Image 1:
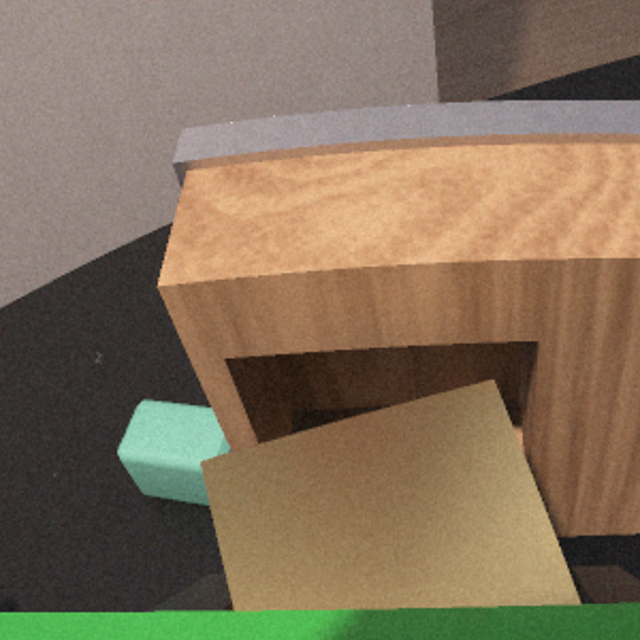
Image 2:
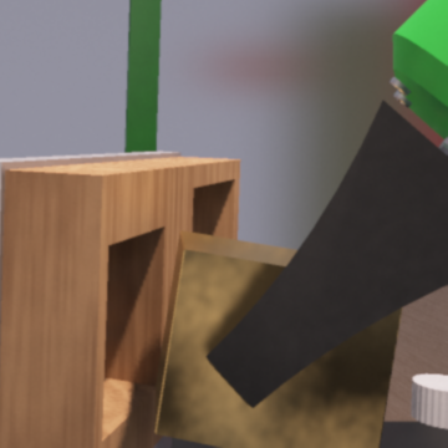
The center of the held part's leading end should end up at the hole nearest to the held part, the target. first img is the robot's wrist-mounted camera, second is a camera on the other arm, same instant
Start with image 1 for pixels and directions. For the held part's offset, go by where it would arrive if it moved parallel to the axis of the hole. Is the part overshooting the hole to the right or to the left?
left

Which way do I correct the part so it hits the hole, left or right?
right

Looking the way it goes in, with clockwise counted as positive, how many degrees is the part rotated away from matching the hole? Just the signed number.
+2

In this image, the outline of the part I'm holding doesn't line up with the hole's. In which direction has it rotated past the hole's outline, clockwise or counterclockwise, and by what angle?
Clockwise, 2°.

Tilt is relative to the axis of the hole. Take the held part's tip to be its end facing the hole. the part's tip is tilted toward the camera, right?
yes

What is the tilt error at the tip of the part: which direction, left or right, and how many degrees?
Left, 17°

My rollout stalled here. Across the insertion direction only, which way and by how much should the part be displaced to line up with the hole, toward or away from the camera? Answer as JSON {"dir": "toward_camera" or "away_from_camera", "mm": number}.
{"dir": "away_from_camera", "mm": 2.1}

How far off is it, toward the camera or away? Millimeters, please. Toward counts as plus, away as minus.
+2.1 mm

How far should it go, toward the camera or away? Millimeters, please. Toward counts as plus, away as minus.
-2.1 mm
